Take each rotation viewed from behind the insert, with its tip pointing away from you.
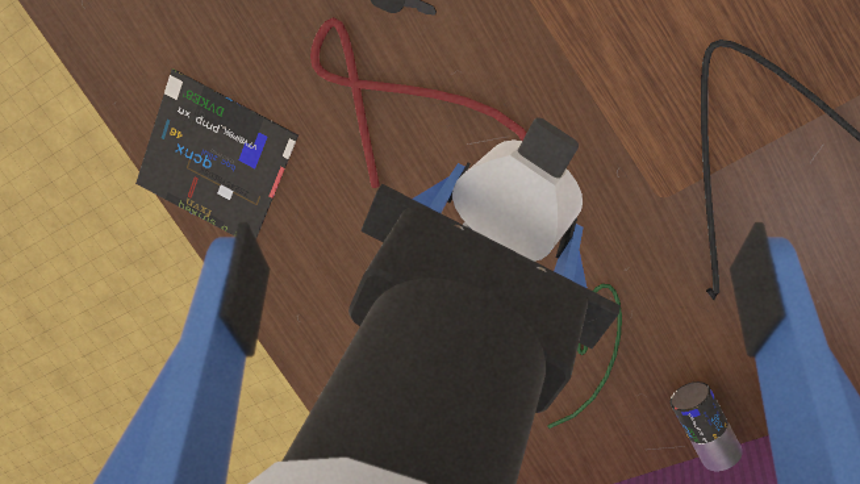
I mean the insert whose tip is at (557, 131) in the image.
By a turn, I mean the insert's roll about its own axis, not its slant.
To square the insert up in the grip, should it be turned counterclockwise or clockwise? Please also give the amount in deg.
clockwise, 12°
